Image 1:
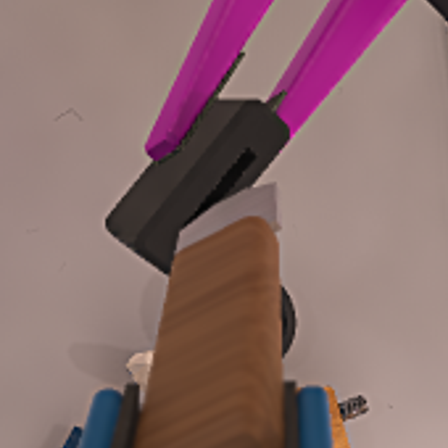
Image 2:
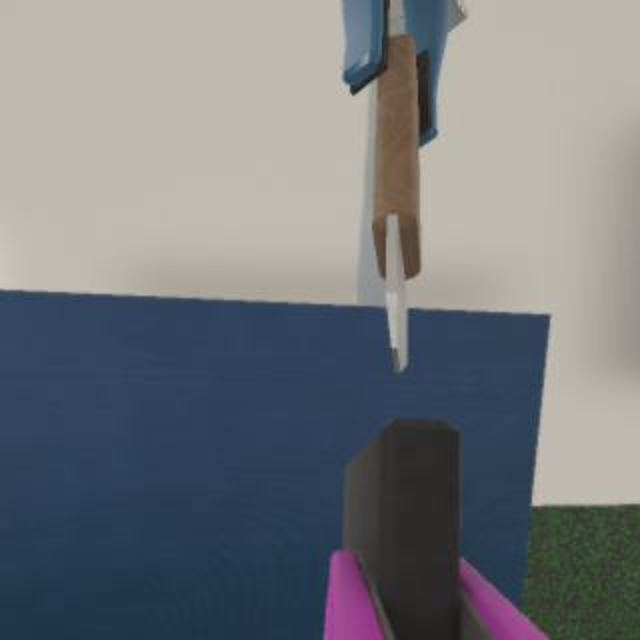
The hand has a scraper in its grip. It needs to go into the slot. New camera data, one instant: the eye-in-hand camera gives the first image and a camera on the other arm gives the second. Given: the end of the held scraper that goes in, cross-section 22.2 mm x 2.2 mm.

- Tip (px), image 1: [231, 199]
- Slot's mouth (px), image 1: [220, 190]
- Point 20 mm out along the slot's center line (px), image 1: [245, 198]
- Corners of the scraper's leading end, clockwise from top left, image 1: [213, 205], [246, 188], [248, 193], [216, 209]
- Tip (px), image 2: [396, 360]
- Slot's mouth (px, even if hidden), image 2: [388, 443]
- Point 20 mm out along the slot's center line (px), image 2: [390, 346]
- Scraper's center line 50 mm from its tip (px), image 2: [397, 200]
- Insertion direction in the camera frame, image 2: [-0.06, 0.99, -0.16]
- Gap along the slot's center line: 17.8 mm
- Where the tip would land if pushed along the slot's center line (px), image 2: [394, 445]
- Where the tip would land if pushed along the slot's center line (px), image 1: [210, 192]

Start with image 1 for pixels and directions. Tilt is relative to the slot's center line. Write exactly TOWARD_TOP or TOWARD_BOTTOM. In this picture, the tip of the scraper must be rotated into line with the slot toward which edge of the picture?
TOWARD_BOTTOM

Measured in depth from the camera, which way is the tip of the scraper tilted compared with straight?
Away from the camera

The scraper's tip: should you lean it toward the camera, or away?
toward

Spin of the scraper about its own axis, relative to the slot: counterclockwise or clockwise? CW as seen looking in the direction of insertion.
Clockwise

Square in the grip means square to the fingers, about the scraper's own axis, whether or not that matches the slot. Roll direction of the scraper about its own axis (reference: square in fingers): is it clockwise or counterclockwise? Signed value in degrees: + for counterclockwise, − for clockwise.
28

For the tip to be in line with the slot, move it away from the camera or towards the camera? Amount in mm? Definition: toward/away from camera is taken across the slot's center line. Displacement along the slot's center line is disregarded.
Away, 2.2 mm

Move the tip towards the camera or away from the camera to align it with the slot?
Away

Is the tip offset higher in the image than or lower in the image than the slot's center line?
Lower

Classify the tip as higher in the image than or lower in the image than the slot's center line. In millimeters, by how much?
Lower, 1.1 mm
